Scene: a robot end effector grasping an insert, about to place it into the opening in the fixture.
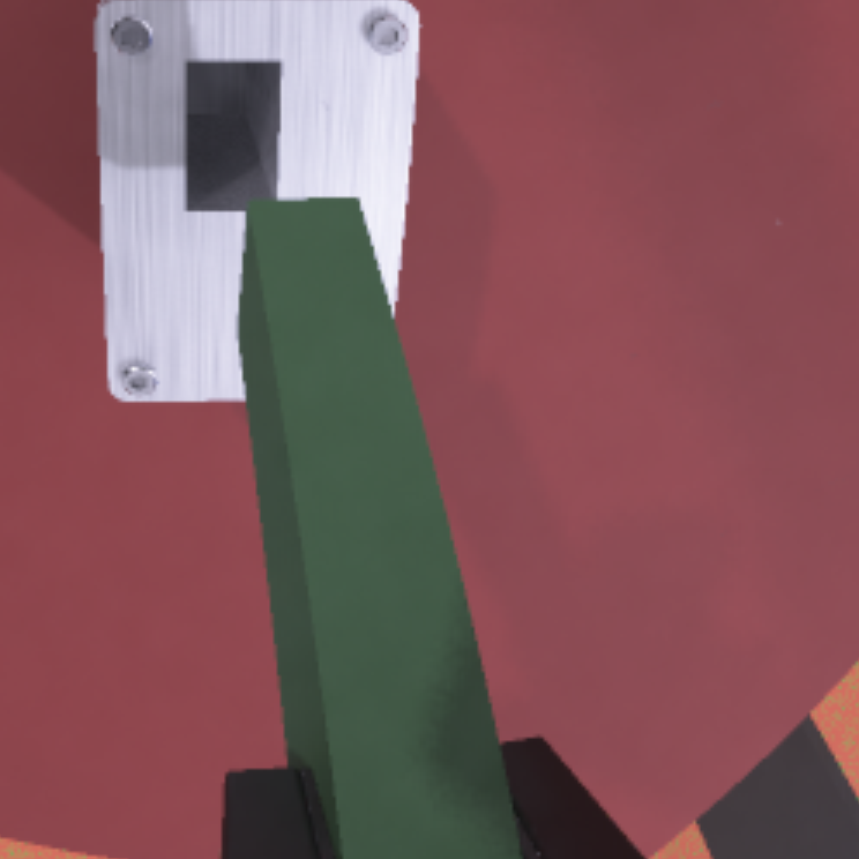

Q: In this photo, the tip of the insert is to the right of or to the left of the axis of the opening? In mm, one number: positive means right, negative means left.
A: 3.2
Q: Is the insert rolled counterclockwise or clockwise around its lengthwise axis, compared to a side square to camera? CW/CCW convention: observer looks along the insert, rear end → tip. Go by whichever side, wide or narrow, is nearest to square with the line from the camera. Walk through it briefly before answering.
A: Across its tip, its midline runs from (241, 269) to (346, 265)
Square to the camera, that would run from (242, 278) to (346, 256)
So it's rolled about 14° clockwise
Answer: Clockwise
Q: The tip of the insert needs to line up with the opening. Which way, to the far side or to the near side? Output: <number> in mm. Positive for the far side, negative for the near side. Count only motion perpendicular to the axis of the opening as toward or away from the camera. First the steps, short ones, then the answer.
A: Tip at (294, 267), opening at (233, 137)
Gap along the axis ≈ 27.3 mm
Pushed straight in, it lands at (269, 190)
Its miss has a component of 61.0 px to the far side
Scale that way ≈ 5.83 px/mm
Offset = 61.0 / 5.83 = 10.5 mm
Answer: -10.5
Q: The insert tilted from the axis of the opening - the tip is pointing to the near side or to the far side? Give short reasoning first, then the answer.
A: Tip at (294, 267)
50 mm back along its center line: (358, 610)
If it were straight, that would be at (370, 518)
The difference has a component of 102.8 px to the far side
At about 6.85 px/mm, that's 102.8 / 6.85 = 15.0 mm
Its rear end leans asin(15.0 / 50) = 17° that way, so its tip points to the near side
Answer: Near side
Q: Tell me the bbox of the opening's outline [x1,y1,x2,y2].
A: [185, 59, 281, 211]
